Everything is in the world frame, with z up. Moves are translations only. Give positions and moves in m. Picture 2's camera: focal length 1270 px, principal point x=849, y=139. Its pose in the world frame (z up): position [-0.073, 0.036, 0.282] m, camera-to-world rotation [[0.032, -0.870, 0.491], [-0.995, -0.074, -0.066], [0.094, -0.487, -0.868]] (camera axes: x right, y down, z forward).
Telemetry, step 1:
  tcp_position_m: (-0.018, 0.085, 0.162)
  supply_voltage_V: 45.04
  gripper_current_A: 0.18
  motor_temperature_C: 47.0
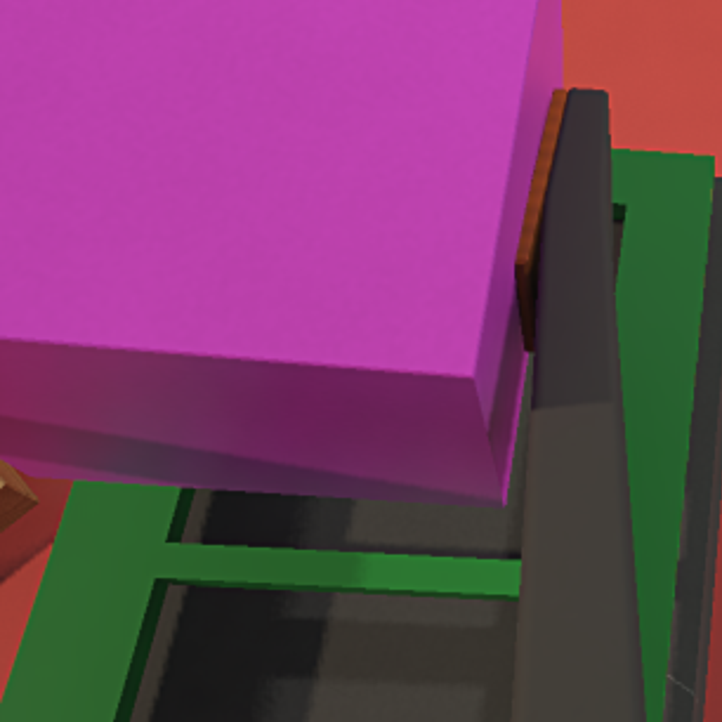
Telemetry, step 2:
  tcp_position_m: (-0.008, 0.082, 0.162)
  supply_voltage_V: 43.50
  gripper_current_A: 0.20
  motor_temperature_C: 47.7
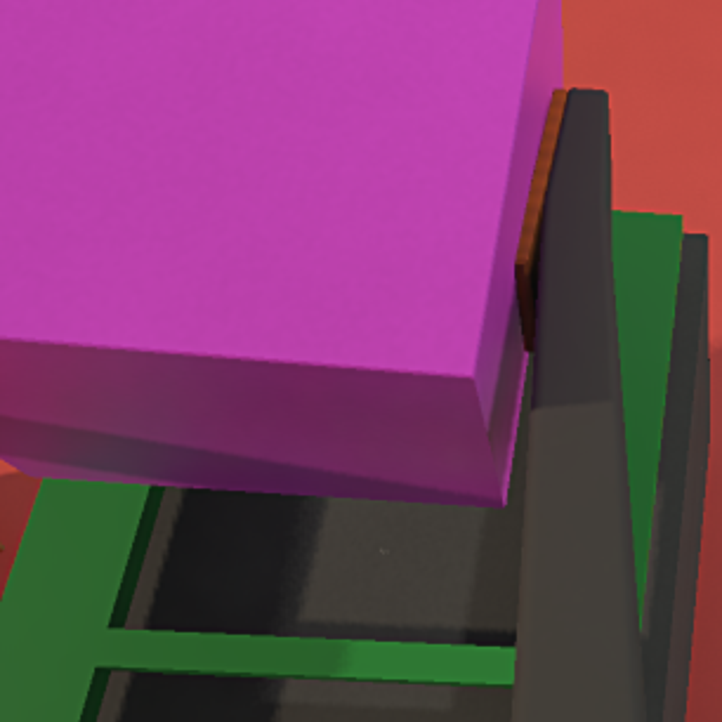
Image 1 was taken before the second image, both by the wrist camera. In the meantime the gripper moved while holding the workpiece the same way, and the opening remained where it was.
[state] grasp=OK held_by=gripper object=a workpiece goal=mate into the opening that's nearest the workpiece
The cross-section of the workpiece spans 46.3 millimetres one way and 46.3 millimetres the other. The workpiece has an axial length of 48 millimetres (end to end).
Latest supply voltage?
43.50 V
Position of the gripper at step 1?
(-0.018, 0.085, 0.162)
